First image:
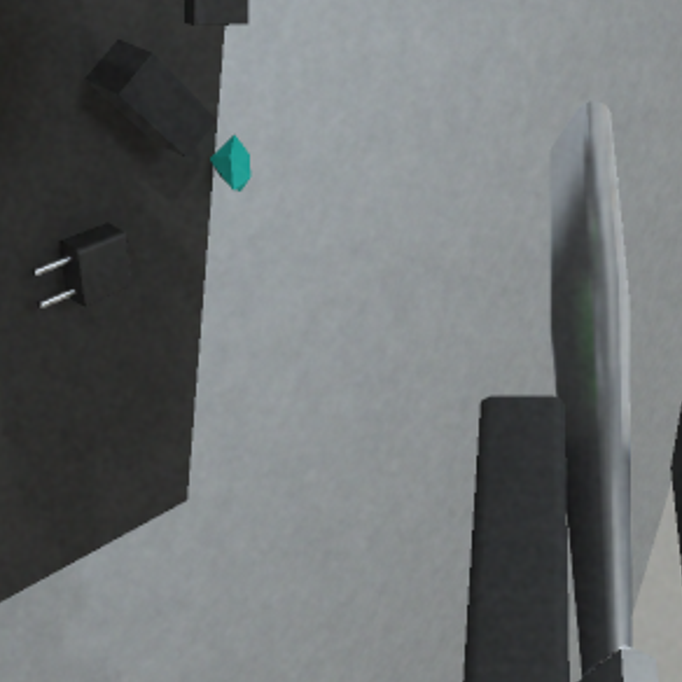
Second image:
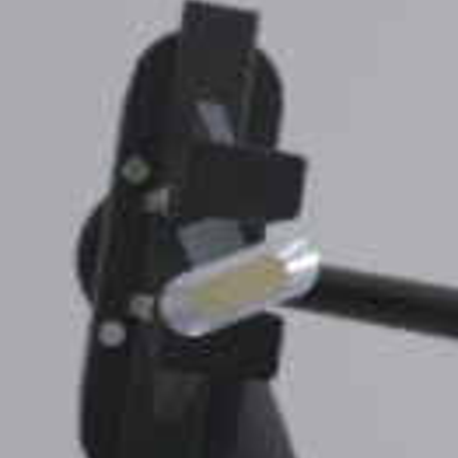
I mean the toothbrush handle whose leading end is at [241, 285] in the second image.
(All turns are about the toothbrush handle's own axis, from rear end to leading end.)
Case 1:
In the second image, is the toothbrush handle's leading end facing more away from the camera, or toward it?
Toward

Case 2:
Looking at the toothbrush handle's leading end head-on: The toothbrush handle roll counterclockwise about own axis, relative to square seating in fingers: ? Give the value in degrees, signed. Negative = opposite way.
30

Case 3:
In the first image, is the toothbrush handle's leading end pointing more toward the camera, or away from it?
Away

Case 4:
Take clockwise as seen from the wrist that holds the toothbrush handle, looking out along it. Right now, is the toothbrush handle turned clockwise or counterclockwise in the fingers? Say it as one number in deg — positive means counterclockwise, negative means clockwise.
-30

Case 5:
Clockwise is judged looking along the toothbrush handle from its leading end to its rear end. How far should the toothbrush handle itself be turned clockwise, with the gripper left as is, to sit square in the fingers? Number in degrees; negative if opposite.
30
